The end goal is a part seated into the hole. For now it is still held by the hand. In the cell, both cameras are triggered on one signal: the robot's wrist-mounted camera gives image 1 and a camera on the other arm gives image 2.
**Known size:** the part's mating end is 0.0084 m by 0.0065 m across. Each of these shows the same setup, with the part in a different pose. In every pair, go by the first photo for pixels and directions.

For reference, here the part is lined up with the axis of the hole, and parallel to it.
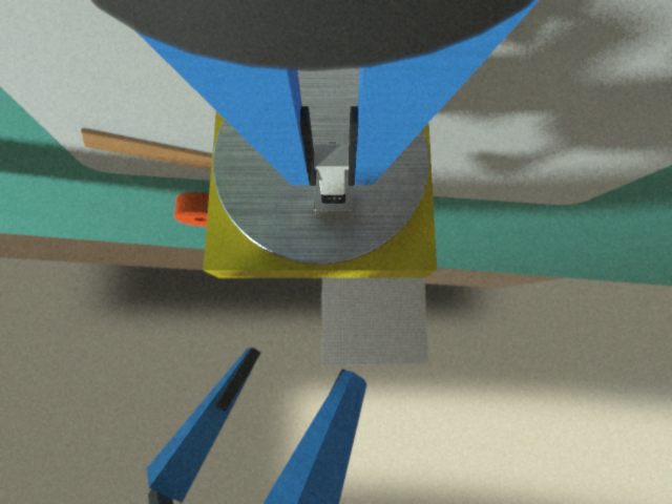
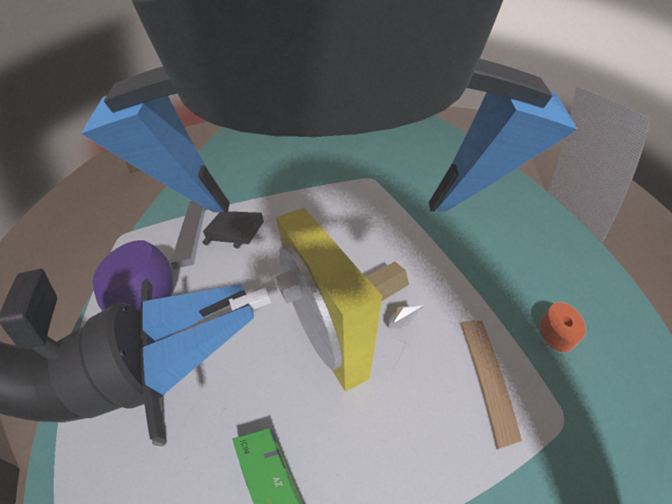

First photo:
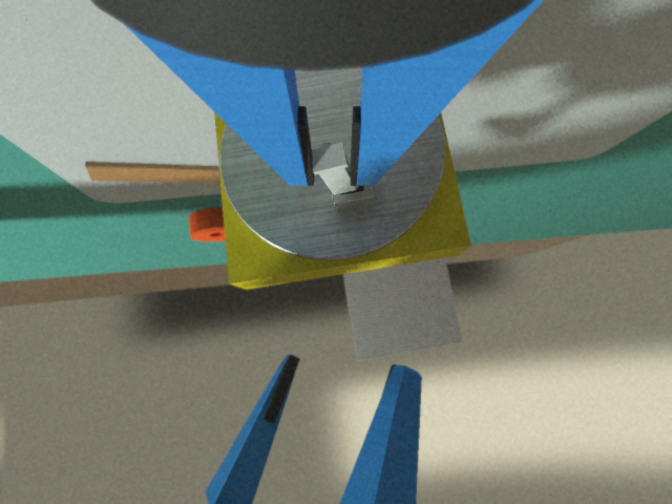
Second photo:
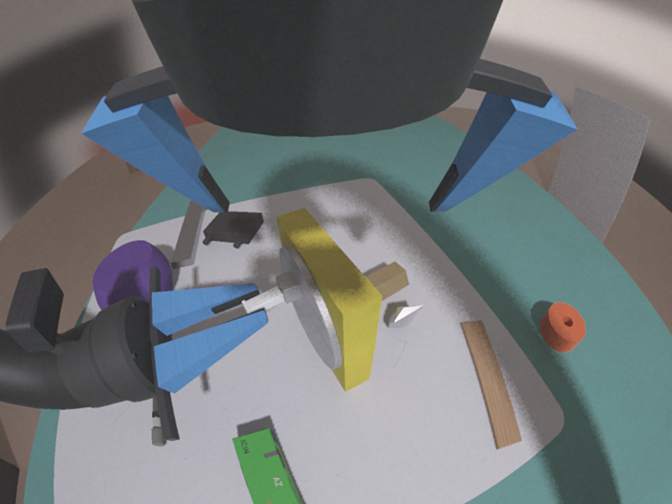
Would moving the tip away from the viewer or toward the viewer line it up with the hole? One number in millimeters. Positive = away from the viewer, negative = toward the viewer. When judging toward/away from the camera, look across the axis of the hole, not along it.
0.0

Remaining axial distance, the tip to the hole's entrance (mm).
0.9 mm

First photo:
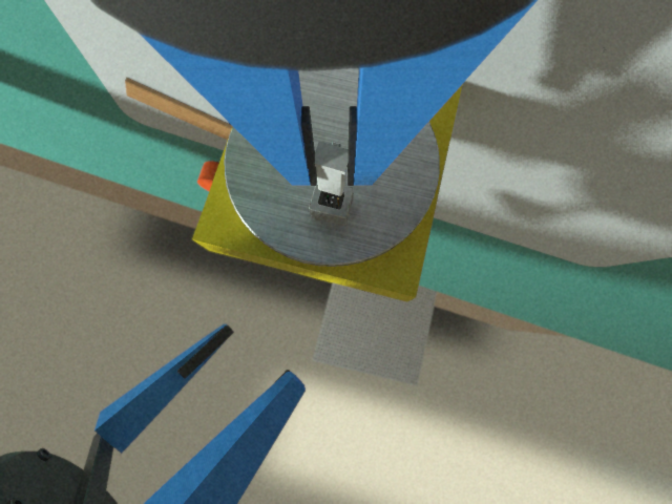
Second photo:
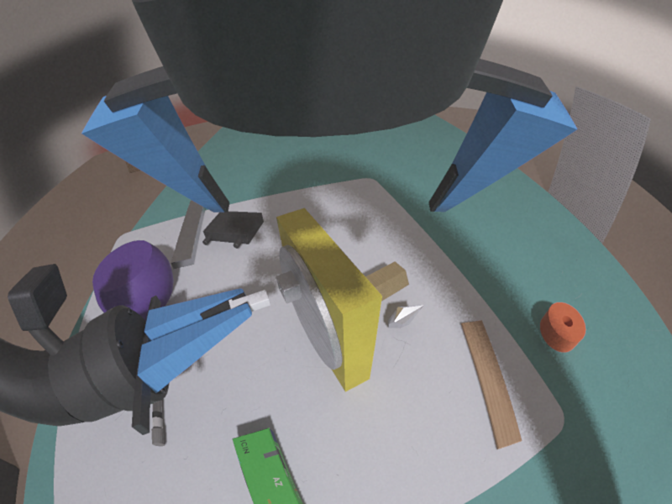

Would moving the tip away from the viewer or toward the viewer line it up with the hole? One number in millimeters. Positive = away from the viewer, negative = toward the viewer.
-1.7

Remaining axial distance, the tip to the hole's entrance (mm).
9.0 mm

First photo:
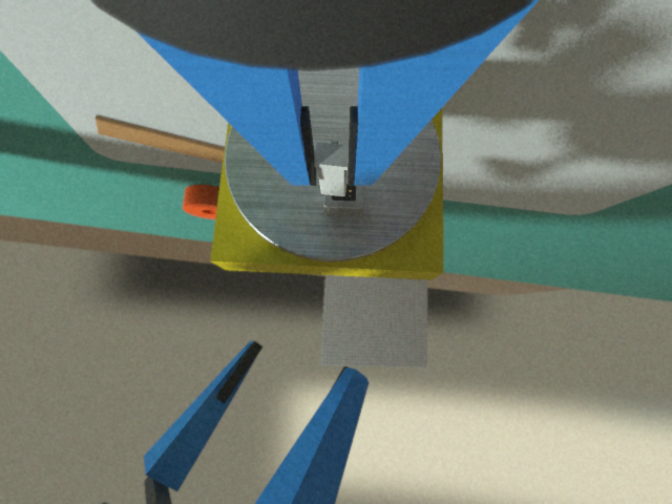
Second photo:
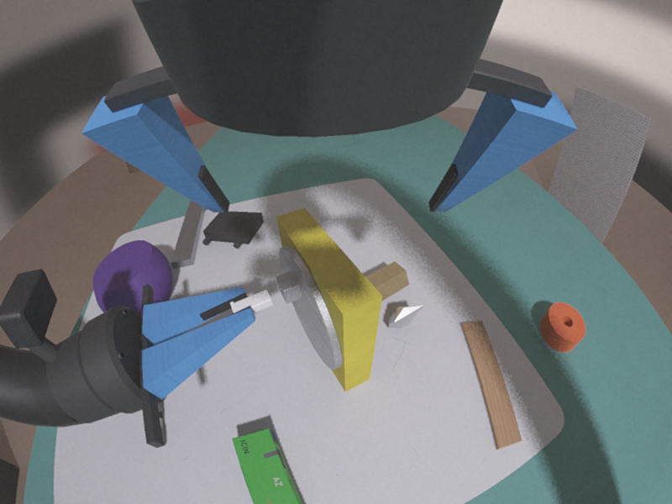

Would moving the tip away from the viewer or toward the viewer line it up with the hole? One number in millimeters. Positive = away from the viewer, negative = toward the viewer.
1.3

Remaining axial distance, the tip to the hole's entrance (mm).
8.0 mm

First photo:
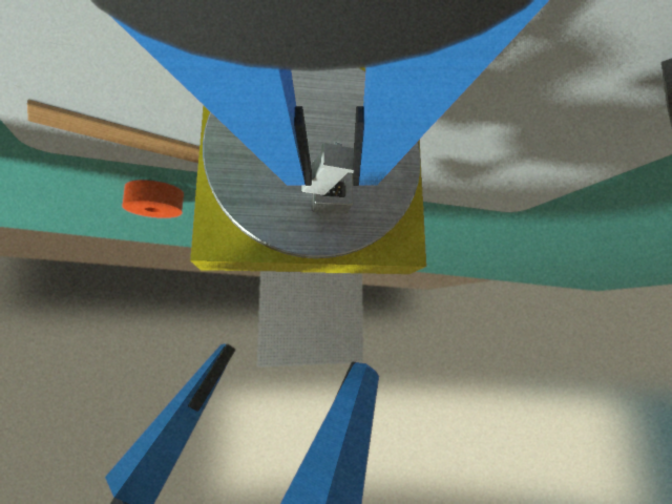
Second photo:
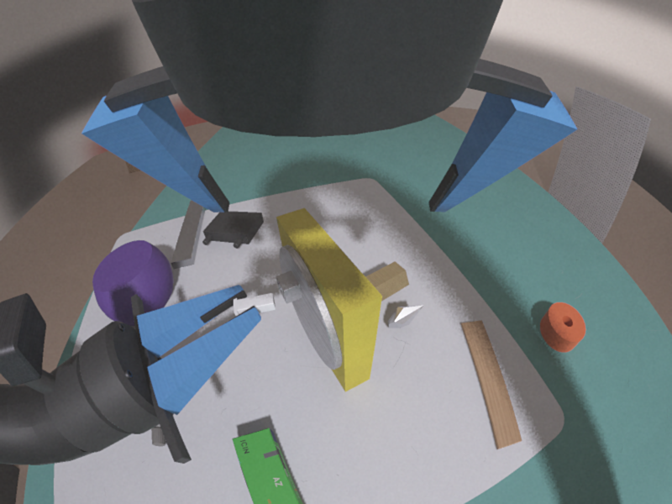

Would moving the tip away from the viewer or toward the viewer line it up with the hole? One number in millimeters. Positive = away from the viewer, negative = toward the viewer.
4.4

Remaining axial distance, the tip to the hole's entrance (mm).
7.0 mm
